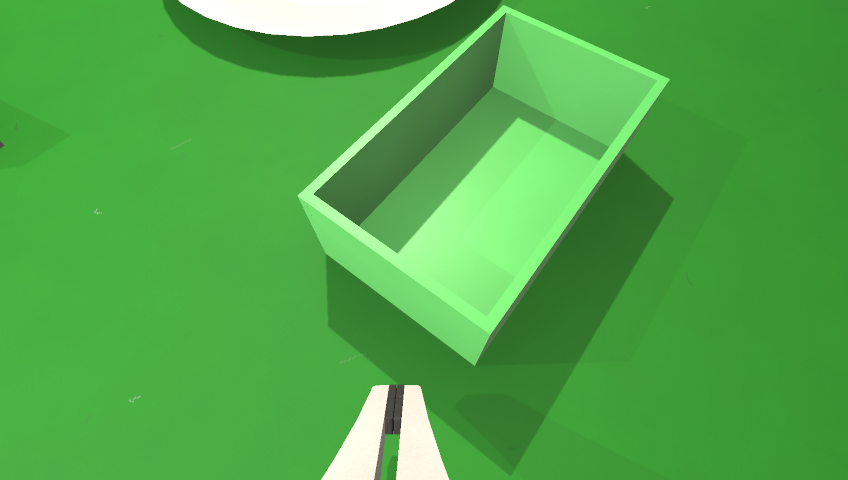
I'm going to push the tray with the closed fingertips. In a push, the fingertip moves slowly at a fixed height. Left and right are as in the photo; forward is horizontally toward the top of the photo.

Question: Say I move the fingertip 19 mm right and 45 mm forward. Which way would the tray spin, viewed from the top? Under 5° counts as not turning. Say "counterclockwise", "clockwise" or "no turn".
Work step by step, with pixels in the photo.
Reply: The push goes from [397, 391] to [449, 269].
In the photo, it goes mostly up.
The center of mass is at [488, 178]. Projected to the push's height, it's at [490, 169].
The push's line passes through the center of mass.
Pushing up, through the center of mass, slides it with almost no turn.
Answer: no turn
